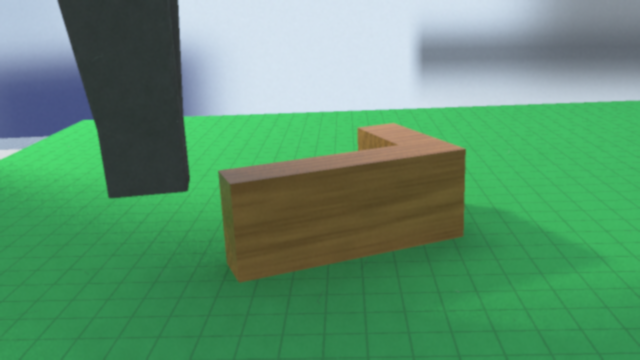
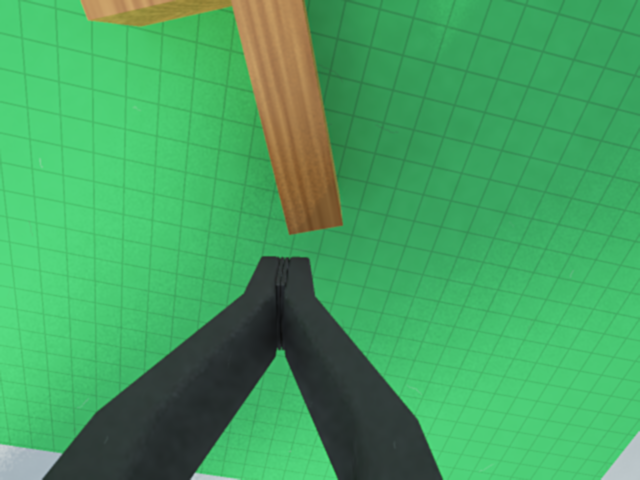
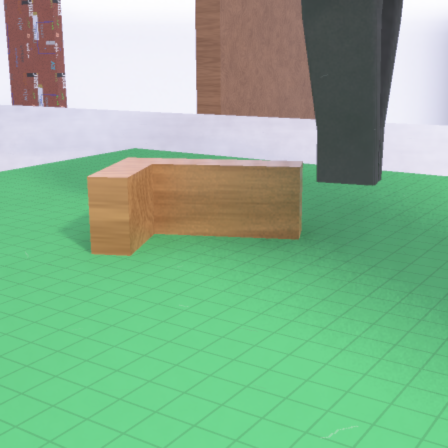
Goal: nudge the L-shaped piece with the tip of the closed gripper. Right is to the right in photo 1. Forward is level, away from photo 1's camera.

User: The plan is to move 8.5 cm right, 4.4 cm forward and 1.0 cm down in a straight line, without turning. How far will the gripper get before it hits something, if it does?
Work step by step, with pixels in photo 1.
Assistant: Path of the gripper's tip: (150, 187) to (411, 167)
Height above the table: 2.6 cm to 1.7 cm
After 1.0 cm, a finger hits the L-shaped piece at (219, 170).
Answer: About 1.0 cm
